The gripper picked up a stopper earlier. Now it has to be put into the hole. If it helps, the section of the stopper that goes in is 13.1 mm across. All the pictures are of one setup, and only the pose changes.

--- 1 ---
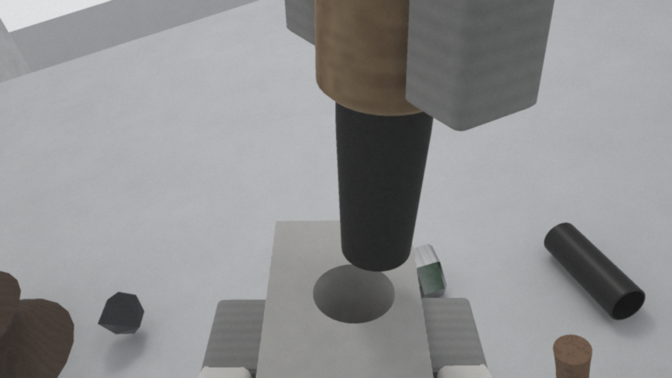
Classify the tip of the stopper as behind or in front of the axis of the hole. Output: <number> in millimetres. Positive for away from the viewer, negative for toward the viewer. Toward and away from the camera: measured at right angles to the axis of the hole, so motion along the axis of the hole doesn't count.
2.7
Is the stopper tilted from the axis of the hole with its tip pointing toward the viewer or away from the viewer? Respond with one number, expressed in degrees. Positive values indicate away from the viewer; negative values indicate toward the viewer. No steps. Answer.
2
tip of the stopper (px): (375, 246)
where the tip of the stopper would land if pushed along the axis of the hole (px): (374, 281)
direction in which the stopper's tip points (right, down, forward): [-0.01, 0.79, 0.61]
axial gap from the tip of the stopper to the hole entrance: 7.5 mm

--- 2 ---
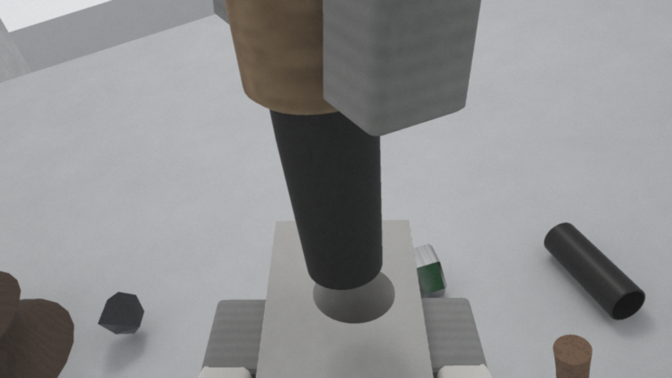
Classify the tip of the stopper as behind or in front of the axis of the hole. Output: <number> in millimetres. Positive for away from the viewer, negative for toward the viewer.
-5.0
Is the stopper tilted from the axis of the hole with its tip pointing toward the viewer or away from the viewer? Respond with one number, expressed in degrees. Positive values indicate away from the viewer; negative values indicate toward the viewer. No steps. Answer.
-1
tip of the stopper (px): (344, 263)
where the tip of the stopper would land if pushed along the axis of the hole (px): (345, 315)
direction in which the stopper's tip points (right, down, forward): [0.11, 0.81, 0.57]
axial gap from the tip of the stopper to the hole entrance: 11.0 mm

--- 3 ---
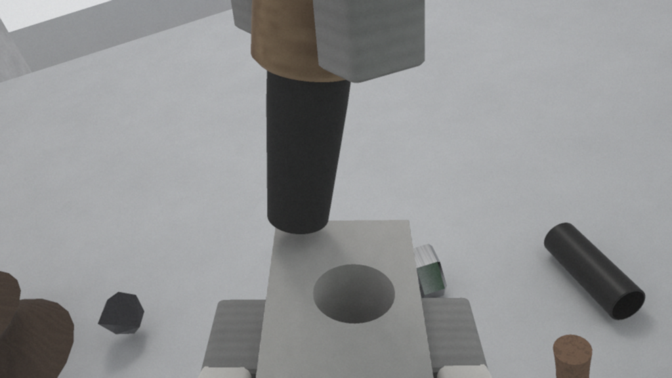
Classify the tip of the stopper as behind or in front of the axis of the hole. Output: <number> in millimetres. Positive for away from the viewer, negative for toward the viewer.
15.2
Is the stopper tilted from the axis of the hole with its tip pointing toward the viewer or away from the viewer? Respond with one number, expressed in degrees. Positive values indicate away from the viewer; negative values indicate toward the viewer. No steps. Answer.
-4
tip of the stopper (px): (298, 216)
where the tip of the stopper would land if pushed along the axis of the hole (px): (299, 233)
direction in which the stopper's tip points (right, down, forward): [-0.10, 0.85, 0.52]
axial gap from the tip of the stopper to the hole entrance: 4.1 mm

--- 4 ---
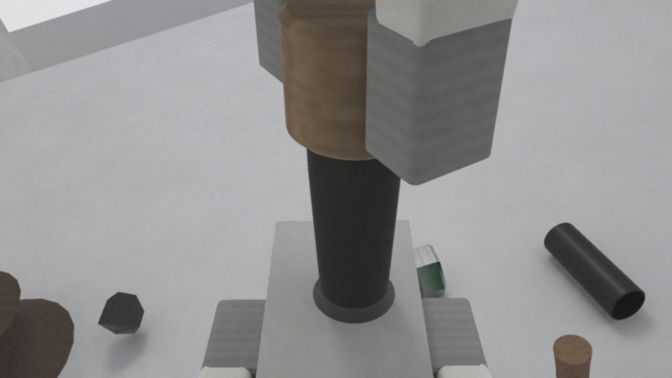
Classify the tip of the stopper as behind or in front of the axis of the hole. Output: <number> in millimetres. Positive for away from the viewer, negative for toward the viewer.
0.0
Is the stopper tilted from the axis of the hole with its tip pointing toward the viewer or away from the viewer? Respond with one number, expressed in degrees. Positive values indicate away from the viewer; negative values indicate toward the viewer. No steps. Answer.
0
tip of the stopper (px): (353, 283)
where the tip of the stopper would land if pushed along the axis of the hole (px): (353, 292)
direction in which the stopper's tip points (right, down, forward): [0.01, 0.81, 0.58]
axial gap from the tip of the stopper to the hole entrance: 2.0 mm

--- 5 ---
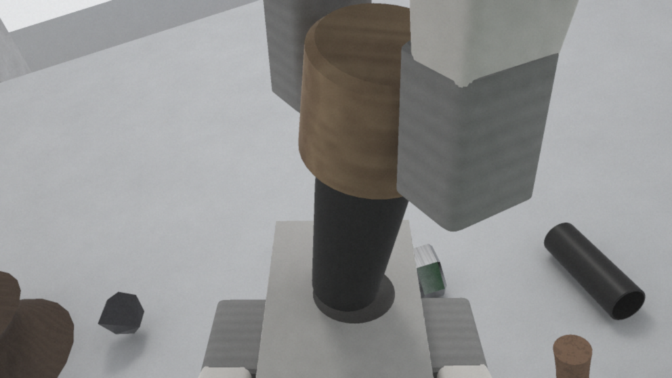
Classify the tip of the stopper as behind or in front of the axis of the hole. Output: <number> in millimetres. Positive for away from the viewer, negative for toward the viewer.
0.9
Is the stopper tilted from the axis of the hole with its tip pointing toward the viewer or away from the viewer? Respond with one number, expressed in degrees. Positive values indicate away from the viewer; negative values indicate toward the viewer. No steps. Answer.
10
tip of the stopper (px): (345, 282)
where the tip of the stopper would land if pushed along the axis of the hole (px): (345, 288)
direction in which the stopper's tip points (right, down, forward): [-0.09, 0.69, 0.72]
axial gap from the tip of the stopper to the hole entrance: 1.3 mm

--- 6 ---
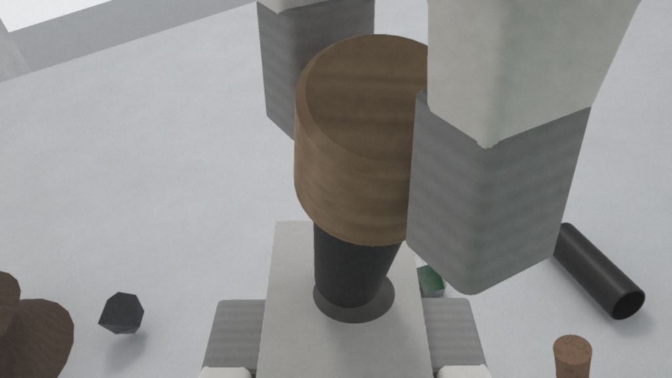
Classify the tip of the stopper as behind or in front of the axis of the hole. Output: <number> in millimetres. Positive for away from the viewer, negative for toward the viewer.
1.4
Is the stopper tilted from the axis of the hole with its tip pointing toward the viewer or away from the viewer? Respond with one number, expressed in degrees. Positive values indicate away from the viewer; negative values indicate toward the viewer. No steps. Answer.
23
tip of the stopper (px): (348, 275)
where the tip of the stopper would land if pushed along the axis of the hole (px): (348, 286)
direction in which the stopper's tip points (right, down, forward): [-0.07, 0.52, 0.85]
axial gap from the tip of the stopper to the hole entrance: 2.3 mm

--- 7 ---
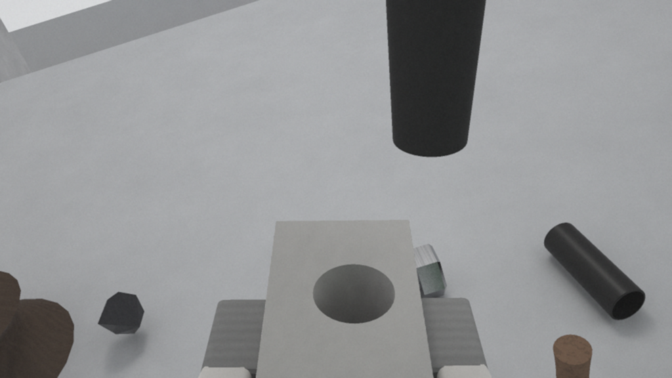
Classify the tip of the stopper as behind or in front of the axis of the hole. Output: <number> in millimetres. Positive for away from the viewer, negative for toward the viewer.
8.3
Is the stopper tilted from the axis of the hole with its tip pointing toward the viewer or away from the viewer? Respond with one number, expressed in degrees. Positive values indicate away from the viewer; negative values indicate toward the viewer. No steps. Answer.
-3
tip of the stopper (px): (429, 138)
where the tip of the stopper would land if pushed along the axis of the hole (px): (418, 261)
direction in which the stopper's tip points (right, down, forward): [0.05, 0.84, 0.54]
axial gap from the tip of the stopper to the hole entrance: 24.5 mm

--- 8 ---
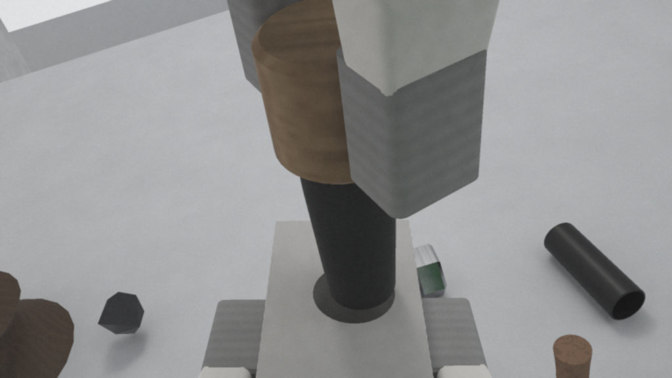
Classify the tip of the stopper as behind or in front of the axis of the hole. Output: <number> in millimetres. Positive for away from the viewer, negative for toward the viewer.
0.9
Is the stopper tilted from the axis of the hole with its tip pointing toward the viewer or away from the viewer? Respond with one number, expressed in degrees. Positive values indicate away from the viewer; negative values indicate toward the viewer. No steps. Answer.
7
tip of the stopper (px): (361, 282)
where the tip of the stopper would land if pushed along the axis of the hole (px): (361, 288)
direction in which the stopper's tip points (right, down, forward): [0.11, 0.74, 0.67]
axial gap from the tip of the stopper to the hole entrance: 1.5 mm
